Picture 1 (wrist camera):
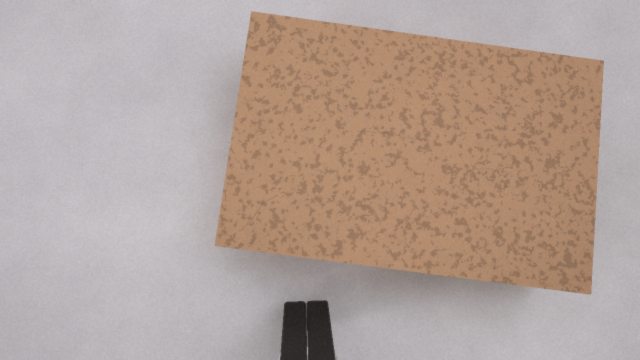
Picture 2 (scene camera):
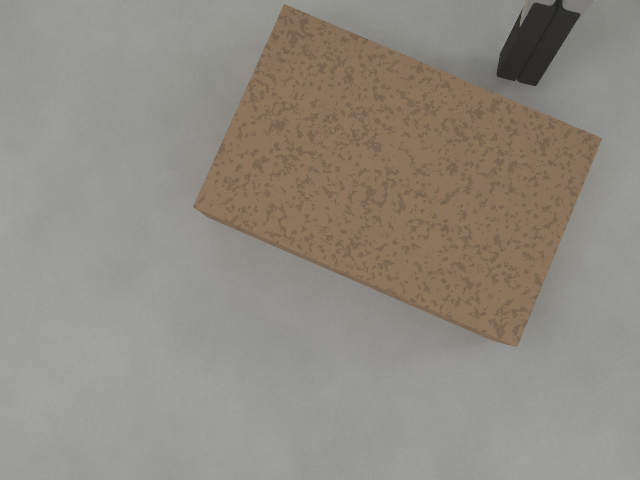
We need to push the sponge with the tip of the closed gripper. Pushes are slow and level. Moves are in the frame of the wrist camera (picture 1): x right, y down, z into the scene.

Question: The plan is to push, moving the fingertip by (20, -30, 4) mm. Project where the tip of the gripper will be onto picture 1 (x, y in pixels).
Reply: (371, 216)

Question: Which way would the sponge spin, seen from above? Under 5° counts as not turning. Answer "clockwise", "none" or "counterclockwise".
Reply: none
